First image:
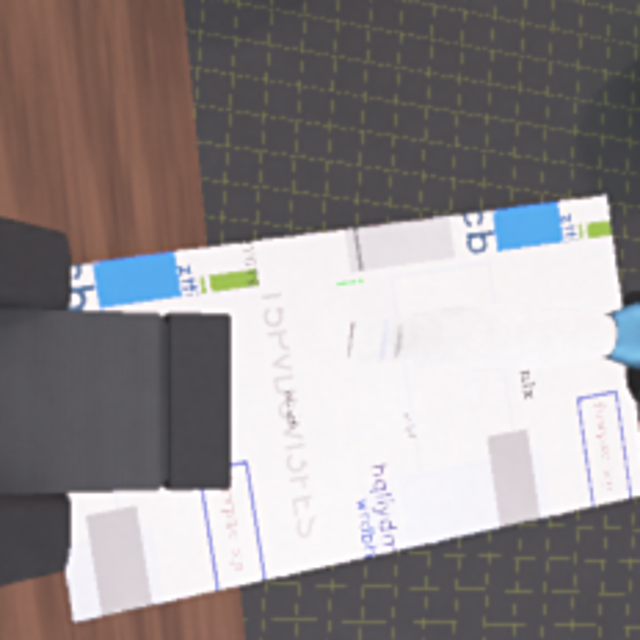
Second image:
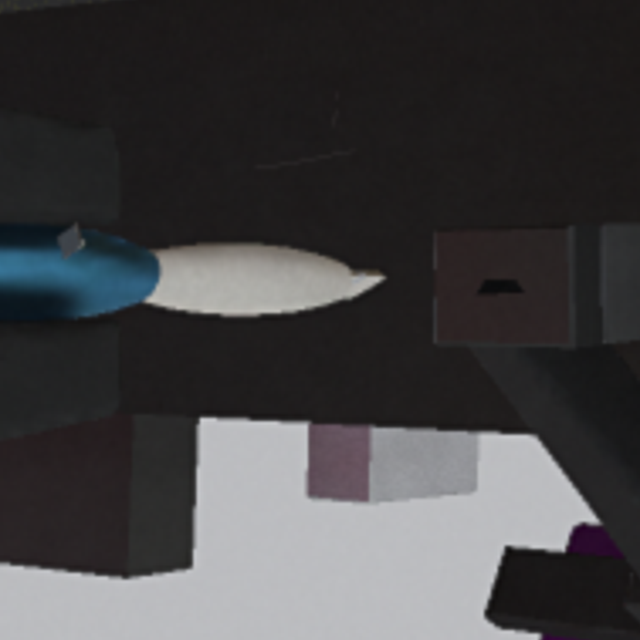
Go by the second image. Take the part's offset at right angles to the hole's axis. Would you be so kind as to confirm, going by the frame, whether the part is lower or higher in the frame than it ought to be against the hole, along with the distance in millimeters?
Higher, 1 mm

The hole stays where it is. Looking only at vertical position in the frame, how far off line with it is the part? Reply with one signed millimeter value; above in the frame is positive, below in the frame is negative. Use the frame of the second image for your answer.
+1 mm

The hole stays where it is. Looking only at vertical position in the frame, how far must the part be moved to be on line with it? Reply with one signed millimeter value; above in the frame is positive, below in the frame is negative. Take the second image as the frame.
-1 mm

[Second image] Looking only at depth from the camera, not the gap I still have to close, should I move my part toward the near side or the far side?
Toward the near side.

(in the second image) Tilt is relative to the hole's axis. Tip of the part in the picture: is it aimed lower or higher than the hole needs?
lower

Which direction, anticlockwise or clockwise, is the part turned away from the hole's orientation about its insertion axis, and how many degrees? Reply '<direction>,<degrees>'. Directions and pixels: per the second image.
anticlockwise,25
